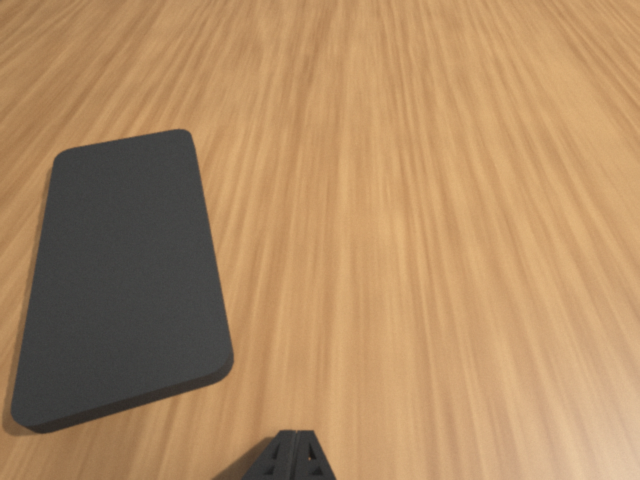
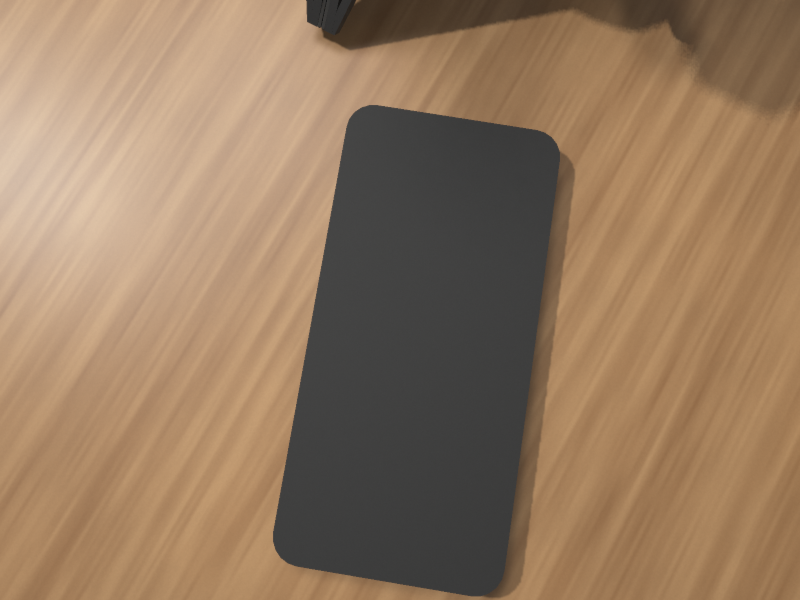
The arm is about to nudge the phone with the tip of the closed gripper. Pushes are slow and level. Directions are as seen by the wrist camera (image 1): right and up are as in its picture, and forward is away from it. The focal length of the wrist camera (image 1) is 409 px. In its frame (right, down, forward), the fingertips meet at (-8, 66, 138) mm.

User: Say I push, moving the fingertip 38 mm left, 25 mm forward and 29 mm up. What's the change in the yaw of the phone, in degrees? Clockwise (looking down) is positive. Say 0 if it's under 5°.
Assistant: 0
